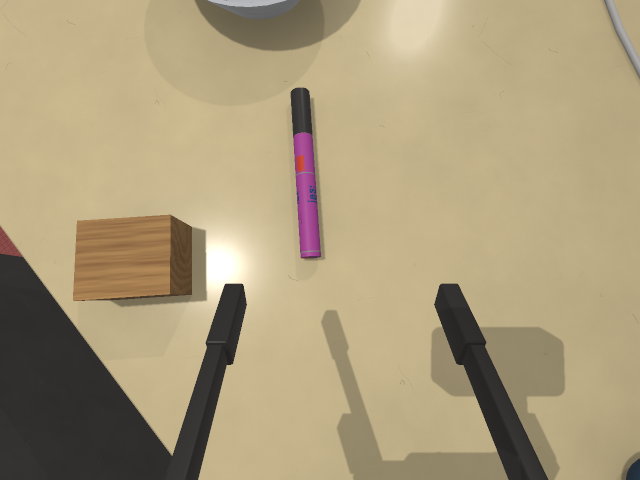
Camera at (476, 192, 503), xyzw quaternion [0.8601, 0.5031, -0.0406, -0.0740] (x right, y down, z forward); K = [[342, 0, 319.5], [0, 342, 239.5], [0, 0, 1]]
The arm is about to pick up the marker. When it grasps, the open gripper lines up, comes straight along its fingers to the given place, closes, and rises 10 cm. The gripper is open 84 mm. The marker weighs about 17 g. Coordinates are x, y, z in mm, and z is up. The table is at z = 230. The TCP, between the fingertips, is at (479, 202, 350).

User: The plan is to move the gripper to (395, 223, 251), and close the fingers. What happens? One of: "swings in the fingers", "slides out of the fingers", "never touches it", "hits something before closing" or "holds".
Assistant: never touches it

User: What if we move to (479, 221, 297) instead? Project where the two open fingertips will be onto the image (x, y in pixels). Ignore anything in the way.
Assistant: (292, 279) and (433, 279)

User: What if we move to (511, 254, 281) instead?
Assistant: (364, 298) and (495, 298)

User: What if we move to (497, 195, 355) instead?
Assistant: (248, 340) and (450, 340)

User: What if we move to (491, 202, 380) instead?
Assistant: (242, 322) and (482, 322)

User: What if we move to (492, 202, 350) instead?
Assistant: (258, 320) and (452, 320)

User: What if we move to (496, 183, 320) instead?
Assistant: (239, 342) and (403, 342)

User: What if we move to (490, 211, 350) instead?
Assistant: (276, 304) and (467, 304)

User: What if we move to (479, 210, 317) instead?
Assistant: (272, 287) and (428, 287)
